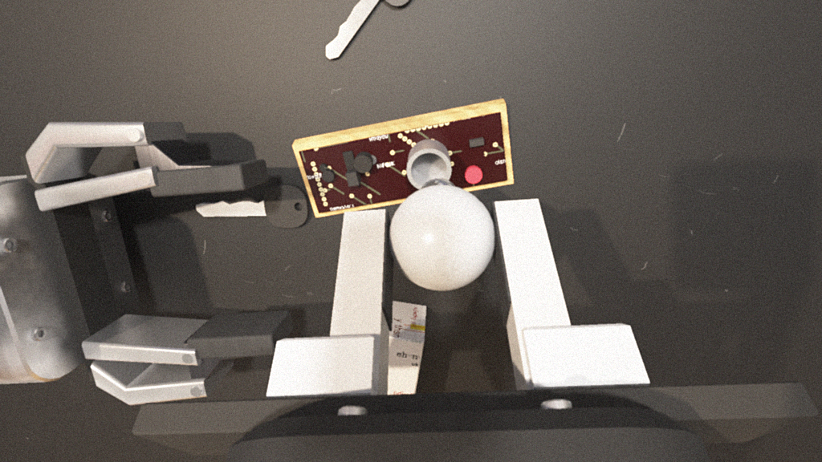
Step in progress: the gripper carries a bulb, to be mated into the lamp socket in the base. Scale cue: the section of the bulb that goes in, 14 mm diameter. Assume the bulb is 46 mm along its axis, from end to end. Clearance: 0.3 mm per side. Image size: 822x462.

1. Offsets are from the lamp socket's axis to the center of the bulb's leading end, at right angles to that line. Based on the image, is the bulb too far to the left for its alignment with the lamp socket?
No
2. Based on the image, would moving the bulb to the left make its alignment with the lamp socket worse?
No
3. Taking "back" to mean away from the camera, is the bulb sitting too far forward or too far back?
too far back
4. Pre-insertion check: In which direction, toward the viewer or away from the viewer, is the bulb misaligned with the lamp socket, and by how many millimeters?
Away from the viewer, 1.0 mm
